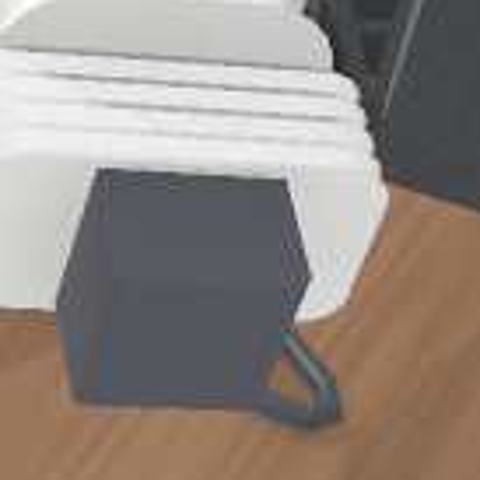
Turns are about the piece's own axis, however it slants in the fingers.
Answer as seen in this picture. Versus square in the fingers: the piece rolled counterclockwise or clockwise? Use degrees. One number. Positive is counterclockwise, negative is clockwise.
-11.0
